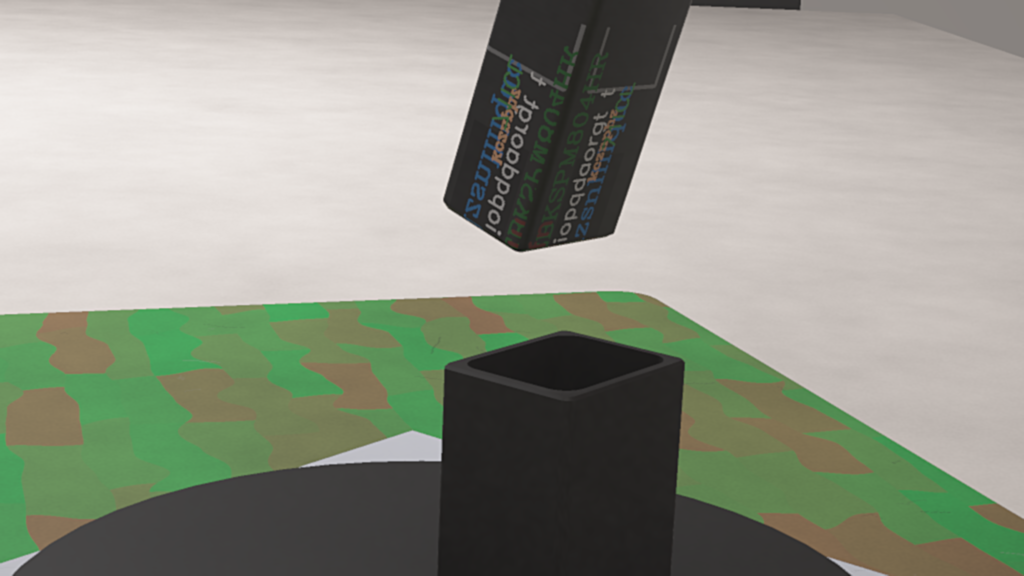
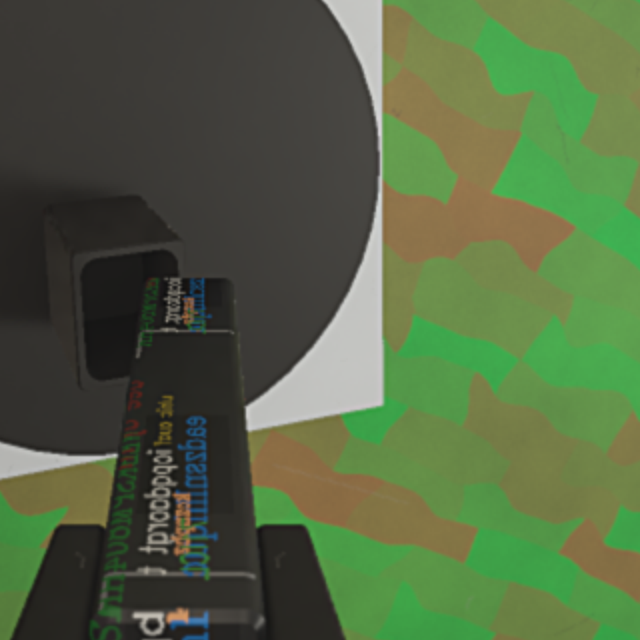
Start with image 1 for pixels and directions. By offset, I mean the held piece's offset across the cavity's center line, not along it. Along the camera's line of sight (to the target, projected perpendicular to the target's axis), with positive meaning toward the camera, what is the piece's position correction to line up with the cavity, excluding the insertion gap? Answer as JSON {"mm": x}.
{"mm": 1}
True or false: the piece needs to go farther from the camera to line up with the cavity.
False
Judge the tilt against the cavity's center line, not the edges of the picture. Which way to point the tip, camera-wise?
Toward the camera.
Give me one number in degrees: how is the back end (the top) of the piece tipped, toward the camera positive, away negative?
+10°
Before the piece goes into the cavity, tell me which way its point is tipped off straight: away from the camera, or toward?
Away
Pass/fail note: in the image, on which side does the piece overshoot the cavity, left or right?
Left
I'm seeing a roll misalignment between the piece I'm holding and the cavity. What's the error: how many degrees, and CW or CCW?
2° CW
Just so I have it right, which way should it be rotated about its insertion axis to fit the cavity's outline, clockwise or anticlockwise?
Anticlockwise
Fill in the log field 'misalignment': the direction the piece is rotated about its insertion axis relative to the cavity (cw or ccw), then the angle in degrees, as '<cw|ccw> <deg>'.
cw 2
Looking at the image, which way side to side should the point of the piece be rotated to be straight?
Right
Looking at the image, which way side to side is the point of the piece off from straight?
Left
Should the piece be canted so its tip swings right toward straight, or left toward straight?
Right
